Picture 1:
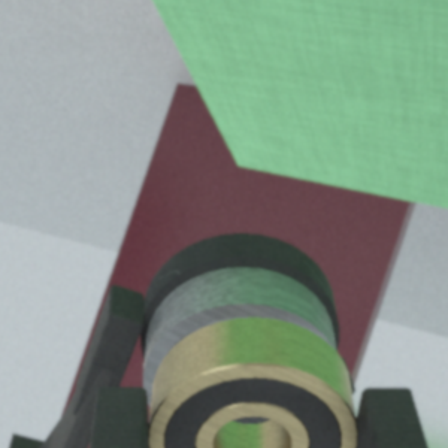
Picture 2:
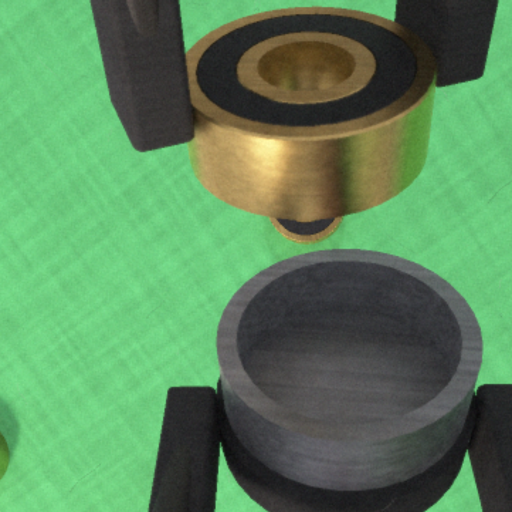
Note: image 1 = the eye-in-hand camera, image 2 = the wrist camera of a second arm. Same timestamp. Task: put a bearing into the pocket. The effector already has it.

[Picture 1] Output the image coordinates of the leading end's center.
(251, 397)

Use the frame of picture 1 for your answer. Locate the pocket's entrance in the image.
(241, 384)

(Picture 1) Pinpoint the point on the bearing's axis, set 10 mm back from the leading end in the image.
(252, 439)

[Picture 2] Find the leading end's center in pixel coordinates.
(308, 145)

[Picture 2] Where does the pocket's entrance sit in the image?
(348, 334)

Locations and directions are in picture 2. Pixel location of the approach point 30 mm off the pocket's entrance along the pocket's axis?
(359, 154)

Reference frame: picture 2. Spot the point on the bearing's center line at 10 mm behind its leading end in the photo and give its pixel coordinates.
(306, 74)

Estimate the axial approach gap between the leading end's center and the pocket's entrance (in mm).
21.9

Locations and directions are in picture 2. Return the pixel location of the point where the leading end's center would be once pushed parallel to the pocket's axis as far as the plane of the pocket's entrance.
(308, 267)

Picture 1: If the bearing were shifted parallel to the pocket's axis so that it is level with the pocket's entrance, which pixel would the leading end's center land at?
(246, 319)

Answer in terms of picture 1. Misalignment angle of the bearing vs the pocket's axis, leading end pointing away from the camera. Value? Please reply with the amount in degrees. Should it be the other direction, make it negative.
0.2

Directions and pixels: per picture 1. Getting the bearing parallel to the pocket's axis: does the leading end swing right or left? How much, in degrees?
1.2 deg left

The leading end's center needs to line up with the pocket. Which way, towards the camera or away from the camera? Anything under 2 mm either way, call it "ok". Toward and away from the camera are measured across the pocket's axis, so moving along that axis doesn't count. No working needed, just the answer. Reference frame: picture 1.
away

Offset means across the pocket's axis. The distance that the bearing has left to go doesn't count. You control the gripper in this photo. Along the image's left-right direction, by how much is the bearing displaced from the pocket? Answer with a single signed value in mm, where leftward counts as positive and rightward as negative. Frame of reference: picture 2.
+6.7 mm
